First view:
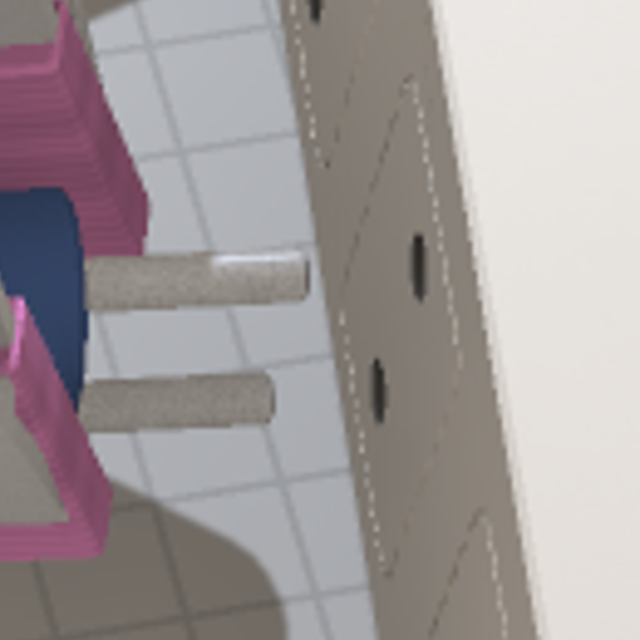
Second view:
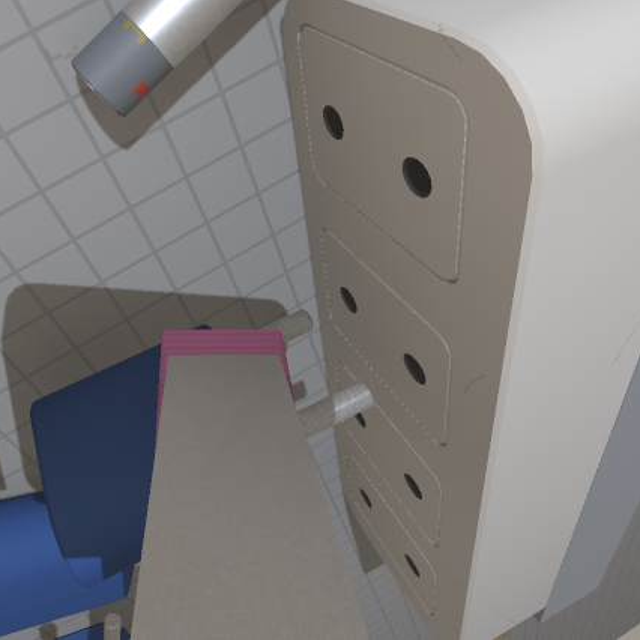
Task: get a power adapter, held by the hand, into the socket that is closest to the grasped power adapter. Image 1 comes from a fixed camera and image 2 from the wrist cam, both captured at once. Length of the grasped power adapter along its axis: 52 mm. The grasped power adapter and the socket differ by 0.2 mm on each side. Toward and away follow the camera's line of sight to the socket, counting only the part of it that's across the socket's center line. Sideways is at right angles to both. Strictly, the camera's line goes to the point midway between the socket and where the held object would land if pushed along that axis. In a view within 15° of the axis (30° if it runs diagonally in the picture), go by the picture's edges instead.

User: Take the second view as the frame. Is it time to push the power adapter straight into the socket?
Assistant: Yes. It's lined up and straight, so push it straight in.
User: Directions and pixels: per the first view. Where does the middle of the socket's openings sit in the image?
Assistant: (398, 330)
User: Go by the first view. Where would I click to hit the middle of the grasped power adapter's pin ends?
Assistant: (288, 337)
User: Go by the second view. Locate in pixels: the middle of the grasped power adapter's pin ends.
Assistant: (336, 352)
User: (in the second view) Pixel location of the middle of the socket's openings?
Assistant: (379, 332)
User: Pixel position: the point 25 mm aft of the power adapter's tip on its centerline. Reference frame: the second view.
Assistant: (208, 414)
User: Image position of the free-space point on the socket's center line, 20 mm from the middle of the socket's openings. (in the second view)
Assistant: (280, 380)
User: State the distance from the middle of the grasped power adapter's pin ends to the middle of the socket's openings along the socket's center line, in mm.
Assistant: 9 mm
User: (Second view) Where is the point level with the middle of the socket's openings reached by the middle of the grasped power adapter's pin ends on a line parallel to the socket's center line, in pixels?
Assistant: (378, 331)
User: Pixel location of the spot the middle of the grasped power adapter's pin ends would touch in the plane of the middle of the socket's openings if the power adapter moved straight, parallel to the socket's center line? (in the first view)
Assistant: (398, 331)
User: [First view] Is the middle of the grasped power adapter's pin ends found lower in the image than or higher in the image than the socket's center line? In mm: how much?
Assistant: 0 mm
